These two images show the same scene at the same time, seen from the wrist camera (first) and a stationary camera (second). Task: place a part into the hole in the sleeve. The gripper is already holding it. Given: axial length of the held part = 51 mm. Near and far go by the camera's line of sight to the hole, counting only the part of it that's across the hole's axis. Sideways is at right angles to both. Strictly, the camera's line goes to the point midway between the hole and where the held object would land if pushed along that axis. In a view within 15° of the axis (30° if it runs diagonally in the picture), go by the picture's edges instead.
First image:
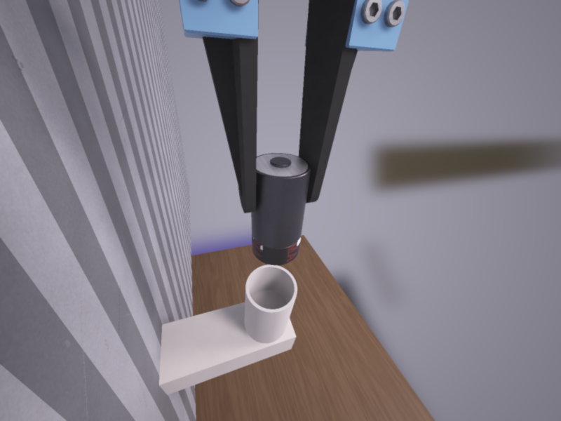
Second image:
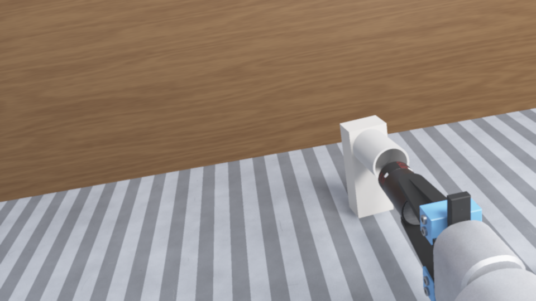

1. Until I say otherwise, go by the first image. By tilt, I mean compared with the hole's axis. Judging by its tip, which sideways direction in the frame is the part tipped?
Right

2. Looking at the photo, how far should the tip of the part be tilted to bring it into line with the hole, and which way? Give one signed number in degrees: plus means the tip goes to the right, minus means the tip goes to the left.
-4°

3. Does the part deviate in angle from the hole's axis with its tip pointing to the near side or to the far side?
Near side

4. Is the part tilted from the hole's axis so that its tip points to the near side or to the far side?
Near side

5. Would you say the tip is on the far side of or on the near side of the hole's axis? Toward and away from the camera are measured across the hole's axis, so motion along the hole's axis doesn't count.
Far side

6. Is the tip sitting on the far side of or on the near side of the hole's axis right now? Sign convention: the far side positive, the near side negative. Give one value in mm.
8.7

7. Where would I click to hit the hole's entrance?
[271, 286]

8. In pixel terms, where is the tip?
[275, 247]

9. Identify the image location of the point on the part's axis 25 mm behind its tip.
[277, 211]

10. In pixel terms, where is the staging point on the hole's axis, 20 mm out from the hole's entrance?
[275, 266]

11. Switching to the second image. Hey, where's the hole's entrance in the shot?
[391, 164]

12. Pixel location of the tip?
[394, 176]

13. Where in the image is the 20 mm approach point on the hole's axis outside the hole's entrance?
[402, 174]

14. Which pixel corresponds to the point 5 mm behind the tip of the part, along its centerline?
[396, 179]

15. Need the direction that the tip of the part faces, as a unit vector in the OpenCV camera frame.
[-0.14, -0.40, 0.91]

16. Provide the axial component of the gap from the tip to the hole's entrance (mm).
25.0

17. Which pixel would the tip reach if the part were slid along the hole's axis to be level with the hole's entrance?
[381, 164]

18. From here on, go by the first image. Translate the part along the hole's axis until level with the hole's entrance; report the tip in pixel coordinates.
[271, 273]
